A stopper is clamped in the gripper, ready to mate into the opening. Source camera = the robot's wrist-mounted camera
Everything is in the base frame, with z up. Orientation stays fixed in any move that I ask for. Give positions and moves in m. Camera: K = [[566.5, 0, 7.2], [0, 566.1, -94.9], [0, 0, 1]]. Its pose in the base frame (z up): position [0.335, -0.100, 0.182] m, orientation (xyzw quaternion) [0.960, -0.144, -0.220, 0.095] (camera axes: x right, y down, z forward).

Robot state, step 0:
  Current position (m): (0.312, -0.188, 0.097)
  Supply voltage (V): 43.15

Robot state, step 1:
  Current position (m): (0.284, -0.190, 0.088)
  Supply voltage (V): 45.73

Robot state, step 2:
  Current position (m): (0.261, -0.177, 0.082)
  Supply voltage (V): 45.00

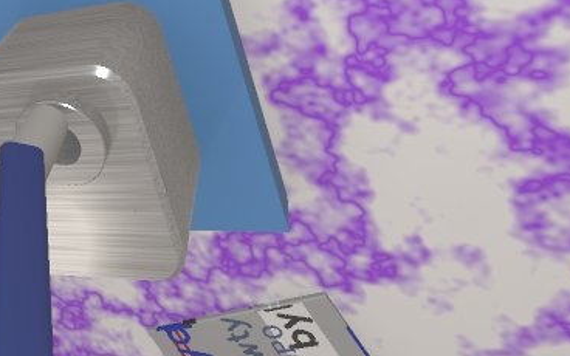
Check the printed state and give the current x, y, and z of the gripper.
(0.261, -0.177, 0.082)
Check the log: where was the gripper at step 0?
(0.312, -0.188, 0.097)
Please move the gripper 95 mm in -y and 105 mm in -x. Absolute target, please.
(0.156, -0.272, 0.082)
